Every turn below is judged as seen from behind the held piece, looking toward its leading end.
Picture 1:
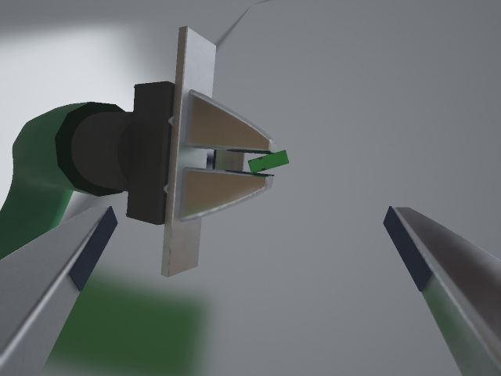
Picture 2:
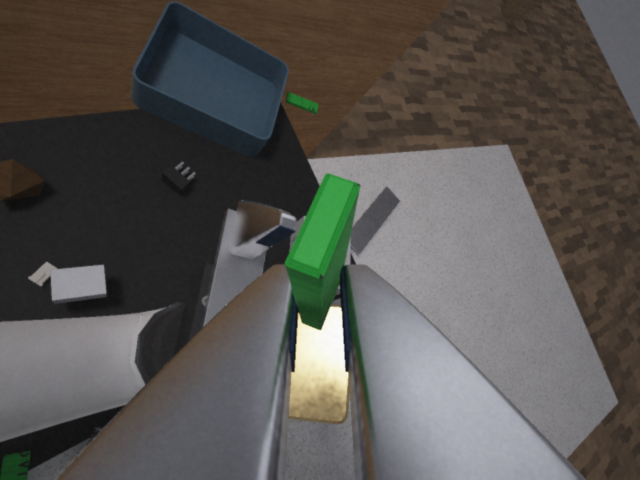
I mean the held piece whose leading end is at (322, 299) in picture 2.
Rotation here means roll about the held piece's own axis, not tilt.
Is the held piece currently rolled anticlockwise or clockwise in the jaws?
clockwise
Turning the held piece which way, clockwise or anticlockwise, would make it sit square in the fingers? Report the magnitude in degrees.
anticlockwise, 22 deg
